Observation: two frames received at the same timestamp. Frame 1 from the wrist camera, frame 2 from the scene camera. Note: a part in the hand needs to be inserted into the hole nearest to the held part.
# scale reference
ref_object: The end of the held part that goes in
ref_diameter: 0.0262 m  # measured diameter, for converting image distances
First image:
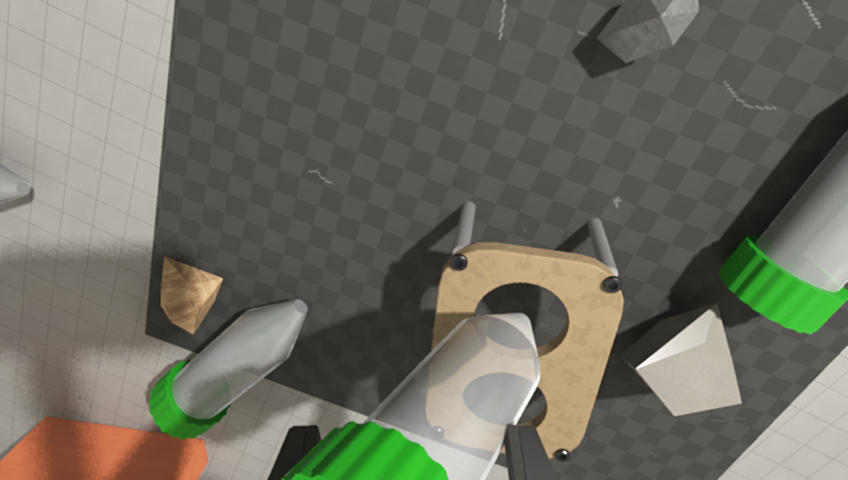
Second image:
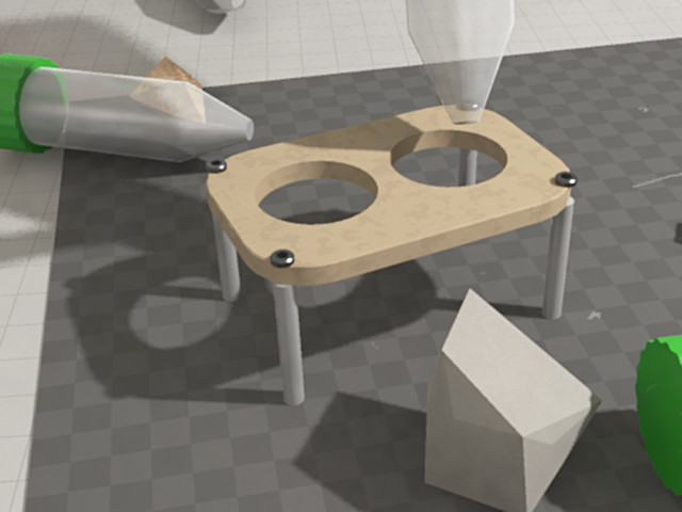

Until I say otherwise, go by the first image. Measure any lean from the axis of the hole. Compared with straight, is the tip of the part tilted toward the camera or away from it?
The tip is tilted 9° away from the camera.

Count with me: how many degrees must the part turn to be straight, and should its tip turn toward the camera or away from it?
9 degrees, toward the camera.

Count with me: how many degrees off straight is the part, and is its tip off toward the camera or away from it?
9 degrees, away from the camera.

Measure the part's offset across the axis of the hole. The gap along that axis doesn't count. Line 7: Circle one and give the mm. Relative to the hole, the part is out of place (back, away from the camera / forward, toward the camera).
Forward, toward the camera, 5.6 mm

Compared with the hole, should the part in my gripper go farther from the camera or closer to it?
It should go farther from the camera.

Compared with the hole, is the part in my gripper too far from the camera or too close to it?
It's too close to the camera.

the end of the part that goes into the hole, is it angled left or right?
right

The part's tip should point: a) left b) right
a
